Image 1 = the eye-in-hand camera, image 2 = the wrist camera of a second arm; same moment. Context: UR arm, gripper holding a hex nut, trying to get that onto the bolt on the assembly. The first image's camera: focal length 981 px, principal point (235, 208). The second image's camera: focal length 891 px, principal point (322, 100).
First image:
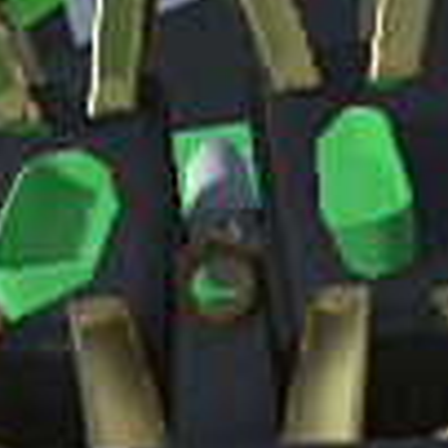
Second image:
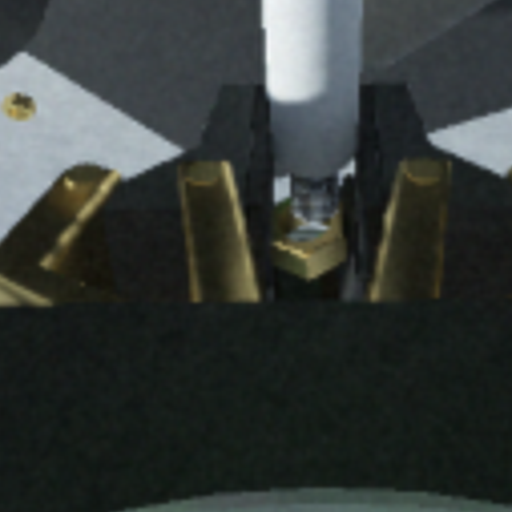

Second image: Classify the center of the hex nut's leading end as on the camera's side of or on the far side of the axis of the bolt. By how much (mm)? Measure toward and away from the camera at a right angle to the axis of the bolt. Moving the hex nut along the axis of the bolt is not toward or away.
0.3 mm to the camera's side
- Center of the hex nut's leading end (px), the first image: (215, 273)
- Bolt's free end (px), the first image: (227, 267)
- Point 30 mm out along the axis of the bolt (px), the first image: (234, 342)
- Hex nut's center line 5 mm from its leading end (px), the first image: (220, 284)
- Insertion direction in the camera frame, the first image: [-0.04, -0.24, 0.97]
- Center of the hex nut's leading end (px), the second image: (304, 219)
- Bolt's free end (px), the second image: (314, 206)
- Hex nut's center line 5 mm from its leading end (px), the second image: (308, 237)
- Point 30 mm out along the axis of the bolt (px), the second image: (315, 308)
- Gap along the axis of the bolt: 3.3 mm
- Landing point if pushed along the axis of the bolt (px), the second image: (304, 207)
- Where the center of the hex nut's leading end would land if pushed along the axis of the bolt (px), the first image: (215, 267)
